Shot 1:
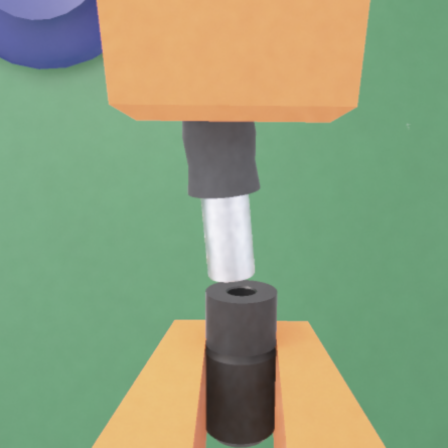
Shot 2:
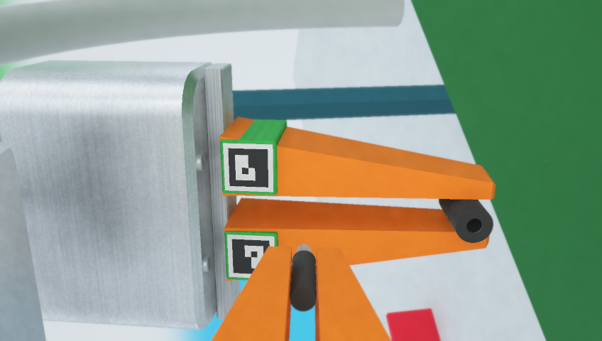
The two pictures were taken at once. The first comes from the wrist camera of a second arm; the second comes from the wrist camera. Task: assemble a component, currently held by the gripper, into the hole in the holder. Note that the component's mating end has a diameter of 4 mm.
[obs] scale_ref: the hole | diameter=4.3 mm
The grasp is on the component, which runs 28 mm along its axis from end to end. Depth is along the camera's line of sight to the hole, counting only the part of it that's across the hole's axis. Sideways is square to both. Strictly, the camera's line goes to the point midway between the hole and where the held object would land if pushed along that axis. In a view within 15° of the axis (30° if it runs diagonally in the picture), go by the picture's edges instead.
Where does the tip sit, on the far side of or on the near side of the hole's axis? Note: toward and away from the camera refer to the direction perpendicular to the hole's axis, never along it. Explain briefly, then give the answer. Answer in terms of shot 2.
Shot 2: tip at (304, 250), hole at (474, 225)
Shot 1: tip at (231, 274), hole at (241, 291)
Let g be the gap along the axis, d the offset away from shot 2's camera, and s the offset to the right in shot 2
s ≈ -46.6 mm
In shot 2 it looks -17.7 mm out along the axis: 0.48 g + 0.84 d + 0.25 s = -17.7
In shot 1 it looks 1.4 mm out along the axis: 0.95 g + 0.11 d + 0.31 s = 1.4
Solving: g = 18.8 mm, d = -17.9 mm
Final answer: Near side
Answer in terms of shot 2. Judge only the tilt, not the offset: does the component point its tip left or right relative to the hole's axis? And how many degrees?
Left, 2°
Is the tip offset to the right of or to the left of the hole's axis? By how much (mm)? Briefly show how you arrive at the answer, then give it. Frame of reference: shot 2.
Tip at (304, 250), hole at (474, 225)
Gap along the axis ≈ 18.7 mm
Pushed straight in, it lands at (304, 222)
Its miss has a component of 159.5 px left
Scale that way ≈ 3.42 px/mm
Offset = 159.5 / 3.42 = 46.6 mm
Final answer: Left, 46.6 mm
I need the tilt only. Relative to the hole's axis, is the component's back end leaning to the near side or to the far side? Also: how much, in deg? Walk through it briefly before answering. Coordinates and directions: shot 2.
Tip at (304, 250)
20 mm back along its center line: (303, 283)
If it were straight, that would be at (303, 290)
The difference has a component of 6.7 px to the near side
At about 3.96 px/mm, that's 6.7 / 3.96 = 1.7 mm
Its back end leans asin(1.7 / 20) = 5° that way, so its tip points to the far side
Final answer: Near side, 5°
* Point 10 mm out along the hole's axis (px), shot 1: (242, 227)
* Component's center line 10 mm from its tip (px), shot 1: (221, 159)
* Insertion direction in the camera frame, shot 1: [-0.01, 0.97, 0.22]
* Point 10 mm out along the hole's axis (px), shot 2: (484, 240)
